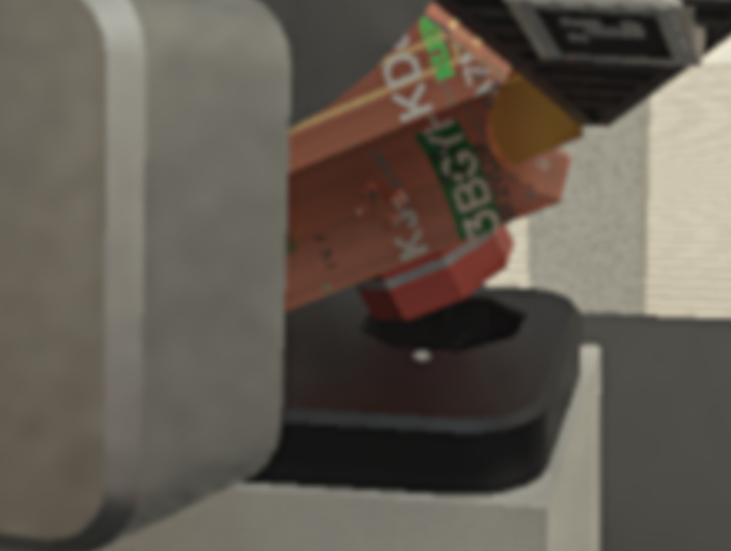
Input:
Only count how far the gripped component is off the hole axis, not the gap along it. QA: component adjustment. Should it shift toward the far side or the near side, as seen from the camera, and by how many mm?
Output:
Near side, 4.2 mm
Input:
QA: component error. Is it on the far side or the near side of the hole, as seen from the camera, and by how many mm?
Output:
Far side, 4.2 mm
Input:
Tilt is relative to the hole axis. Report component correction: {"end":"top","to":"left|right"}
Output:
{"end":"top","to":"right"}
